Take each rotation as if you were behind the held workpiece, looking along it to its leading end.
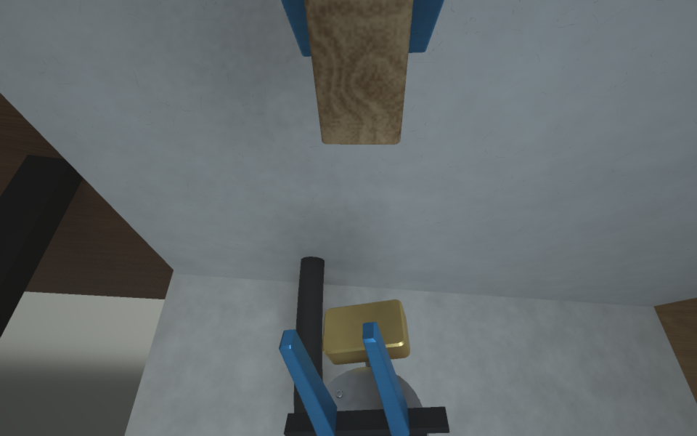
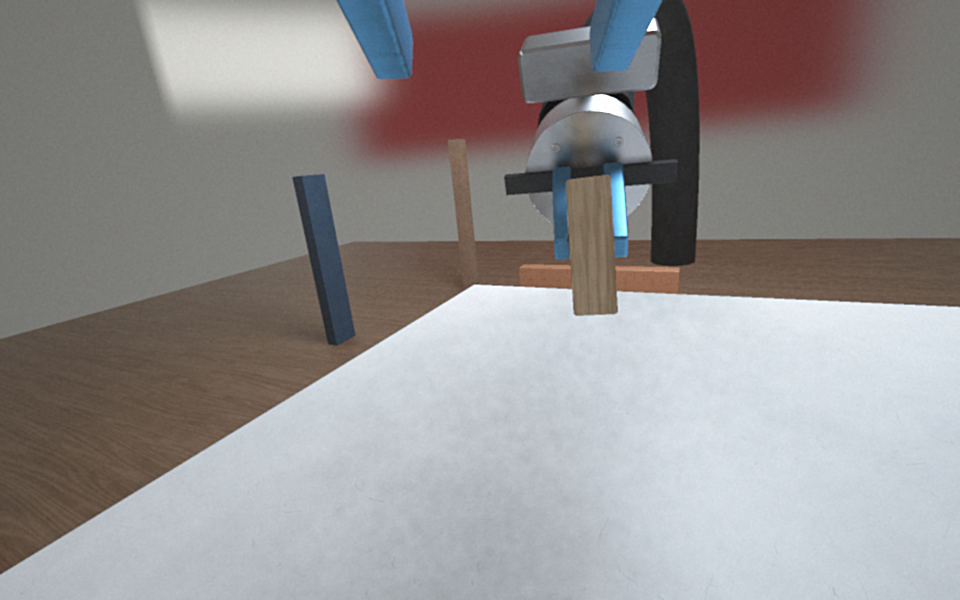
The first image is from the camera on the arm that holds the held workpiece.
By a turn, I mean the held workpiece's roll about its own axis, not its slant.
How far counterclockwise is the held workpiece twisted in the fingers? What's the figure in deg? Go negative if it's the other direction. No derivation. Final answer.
-2.2
